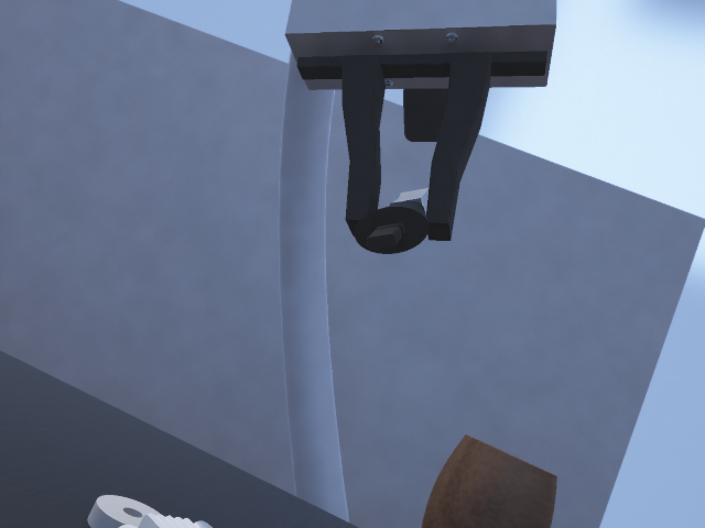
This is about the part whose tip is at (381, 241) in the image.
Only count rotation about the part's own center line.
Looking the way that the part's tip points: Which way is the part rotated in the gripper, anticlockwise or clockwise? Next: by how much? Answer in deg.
11.9 deg clockwise
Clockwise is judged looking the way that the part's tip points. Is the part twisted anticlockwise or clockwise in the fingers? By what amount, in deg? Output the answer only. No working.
11.9 deg clockwise
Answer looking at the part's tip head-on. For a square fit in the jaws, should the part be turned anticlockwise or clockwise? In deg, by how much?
11.9 deg clockwise
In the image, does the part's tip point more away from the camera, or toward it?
toward
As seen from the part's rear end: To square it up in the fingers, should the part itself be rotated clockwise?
no
